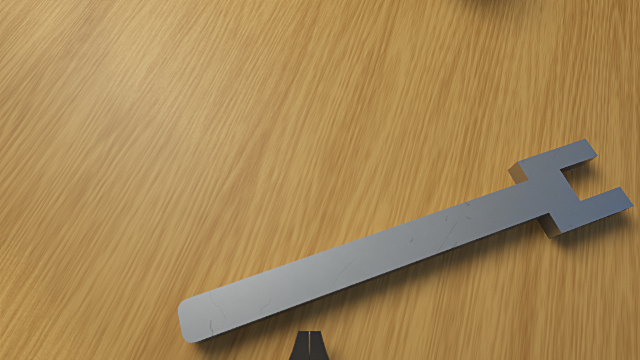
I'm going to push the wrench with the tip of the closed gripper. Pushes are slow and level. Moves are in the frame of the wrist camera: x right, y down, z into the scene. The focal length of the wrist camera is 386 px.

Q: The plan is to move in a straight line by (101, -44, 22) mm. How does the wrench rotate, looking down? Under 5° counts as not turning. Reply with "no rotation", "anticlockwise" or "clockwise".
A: no rotation

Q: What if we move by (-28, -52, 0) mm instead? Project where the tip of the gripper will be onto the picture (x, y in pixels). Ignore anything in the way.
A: (235, 207)
